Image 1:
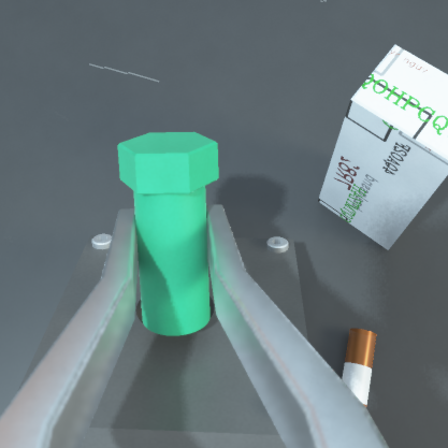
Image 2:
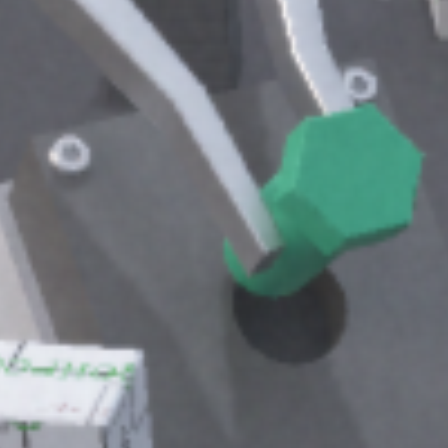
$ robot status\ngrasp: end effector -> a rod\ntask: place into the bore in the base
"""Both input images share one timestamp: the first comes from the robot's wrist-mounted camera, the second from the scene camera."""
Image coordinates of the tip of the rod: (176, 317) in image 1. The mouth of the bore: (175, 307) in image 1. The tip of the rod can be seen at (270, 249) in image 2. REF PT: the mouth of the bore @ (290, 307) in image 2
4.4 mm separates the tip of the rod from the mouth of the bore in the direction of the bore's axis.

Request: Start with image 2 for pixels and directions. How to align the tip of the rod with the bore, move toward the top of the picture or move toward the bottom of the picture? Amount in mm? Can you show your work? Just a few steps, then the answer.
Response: Leading end at (270, 249), bore at (290, 307)
Gap along the axis ≈ 4.4 mm
Pushed straight in, it lands at (264, 258)
Its miss has a component of 46.3 px toward the top of the picture
Scale that way ≈ 5.22 px/mm
Offset = 46.3 / 5.22 = 8.9 mm
Answer: down, 8.9 mm
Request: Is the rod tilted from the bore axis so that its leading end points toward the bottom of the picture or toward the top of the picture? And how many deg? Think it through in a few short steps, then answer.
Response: Leading end at (270, 249)
30 mm back along its center line: (325, 200)
If it were straight, that would be at (314, 183)
The difference has a component of 16.1 px toward the bottom of the picture
At about 5.56 px/mm, that's 16.1 / 5.56 = 2.9 mm
Its back end leans asin(2.9 / 30) = 6° that way, so its leading end points toward the top of the picture
Answer: up, 6°
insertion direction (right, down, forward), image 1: [0.02, 0.93, 0.37]
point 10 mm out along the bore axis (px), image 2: (305, 287)
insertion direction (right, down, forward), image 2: [-0.26, 0.26, 0.93]
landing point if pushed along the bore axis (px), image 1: (176, 331)
